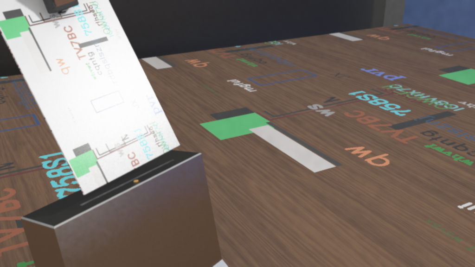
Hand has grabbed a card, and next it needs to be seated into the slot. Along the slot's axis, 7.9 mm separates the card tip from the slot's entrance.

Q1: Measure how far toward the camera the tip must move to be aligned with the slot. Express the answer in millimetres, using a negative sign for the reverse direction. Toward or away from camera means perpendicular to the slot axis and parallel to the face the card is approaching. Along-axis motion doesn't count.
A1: -9

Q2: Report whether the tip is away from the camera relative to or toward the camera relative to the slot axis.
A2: toward

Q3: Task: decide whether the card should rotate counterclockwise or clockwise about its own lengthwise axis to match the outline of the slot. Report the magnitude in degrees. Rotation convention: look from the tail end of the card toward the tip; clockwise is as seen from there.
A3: counterclockwise, 2°

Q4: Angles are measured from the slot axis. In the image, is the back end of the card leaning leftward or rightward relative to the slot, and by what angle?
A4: Leftward, 13°

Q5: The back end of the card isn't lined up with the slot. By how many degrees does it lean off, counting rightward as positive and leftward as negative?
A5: -13°

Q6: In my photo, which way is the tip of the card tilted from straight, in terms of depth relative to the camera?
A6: Toward the camera

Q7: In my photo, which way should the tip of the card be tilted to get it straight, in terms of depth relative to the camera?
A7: Away from the camera

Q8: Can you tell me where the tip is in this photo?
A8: x=135, y=168

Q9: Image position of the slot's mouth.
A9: x=130, y=180

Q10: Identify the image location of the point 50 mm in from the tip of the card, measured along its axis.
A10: x=83, y=64

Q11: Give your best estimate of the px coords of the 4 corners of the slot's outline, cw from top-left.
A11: x=81, y=204, x=171, y=160, x=173, y=160, x=83, y=204

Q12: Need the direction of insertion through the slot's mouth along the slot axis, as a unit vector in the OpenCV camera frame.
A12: [0.16, 0.95, 0.27]

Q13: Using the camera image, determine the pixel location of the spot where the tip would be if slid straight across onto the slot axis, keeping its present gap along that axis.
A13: x=127, y=164

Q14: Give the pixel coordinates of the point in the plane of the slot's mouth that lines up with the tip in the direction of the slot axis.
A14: x=139, y=184
